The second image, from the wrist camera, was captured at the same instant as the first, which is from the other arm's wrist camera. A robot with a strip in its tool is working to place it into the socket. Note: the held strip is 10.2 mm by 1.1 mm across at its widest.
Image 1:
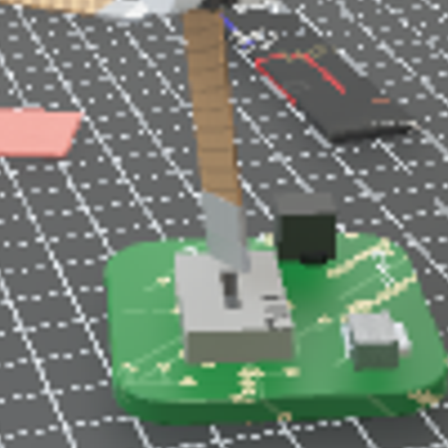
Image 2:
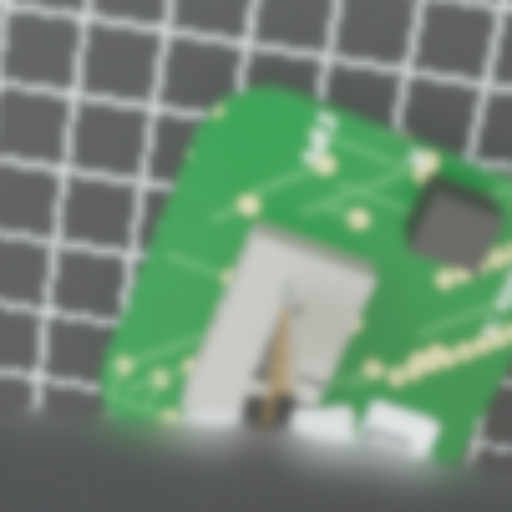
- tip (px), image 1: (229, 262)
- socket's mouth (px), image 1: (231, 289)
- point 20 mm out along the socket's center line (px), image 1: (232, 158)
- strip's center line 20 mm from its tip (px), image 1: (214, 128)
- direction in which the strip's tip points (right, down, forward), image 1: [0.14, 0.89, 0.43]
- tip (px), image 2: (291, 321)
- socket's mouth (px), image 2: (276, 344)
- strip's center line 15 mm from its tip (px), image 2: (285, 365)
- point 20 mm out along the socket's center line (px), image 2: (277, 429)
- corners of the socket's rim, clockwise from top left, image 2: (286, 301), (303, 307), (266, 386), (250, 381)
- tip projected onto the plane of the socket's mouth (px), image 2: (290, 314)
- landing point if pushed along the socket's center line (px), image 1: (229, 275)

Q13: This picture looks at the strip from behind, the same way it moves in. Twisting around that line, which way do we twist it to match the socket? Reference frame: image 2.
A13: Clockwise.

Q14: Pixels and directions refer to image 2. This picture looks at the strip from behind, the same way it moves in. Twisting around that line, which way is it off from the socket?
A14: Counterclockwise.

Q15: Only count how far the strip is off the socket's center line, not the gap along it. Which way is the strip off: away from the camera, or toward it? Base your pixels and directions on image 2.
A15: toward

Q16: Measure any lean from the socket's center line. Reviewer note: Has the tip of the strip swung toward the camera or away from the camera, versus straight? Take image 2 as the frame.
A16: The tip has swung 7.7° away from the camera.

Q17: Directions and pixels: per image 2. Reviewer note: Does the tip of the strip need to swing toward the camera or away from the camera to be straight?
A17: The tip needs to swing 7.7° toward the camera.

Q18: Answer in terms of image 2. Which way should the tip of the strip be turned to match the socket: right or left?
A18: Left
